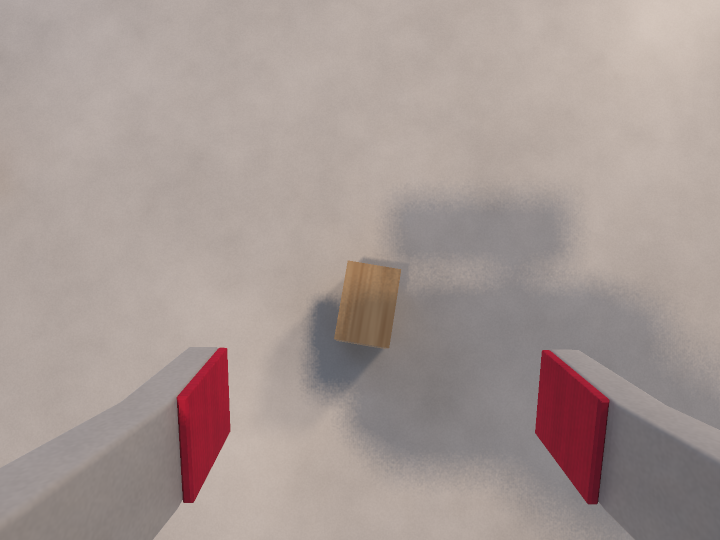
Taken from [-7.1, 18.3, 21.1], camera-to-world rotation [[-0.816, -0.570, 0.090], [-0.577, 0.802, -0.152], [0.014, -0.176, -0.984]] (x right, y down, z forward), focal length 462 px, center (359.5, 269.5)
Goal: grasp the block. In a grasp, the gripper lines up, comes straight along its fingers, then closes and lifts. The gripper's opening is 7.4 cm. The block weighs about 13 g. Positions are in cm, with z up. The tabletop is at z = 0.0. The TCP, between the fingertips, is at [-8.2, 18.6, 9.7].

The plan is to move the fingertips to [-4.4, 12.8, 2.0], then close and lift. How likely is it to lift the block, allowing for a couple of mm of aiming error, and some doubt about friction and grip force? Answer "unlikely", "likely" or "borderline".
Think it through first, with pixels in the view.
Open fingertips: [290, 208] and [462, 210]
Their height above the table: 2.0 cm
Way in: clear.
Between the pads: nothing. They close 0.9 cm to the side of it.
Answer: unlikely
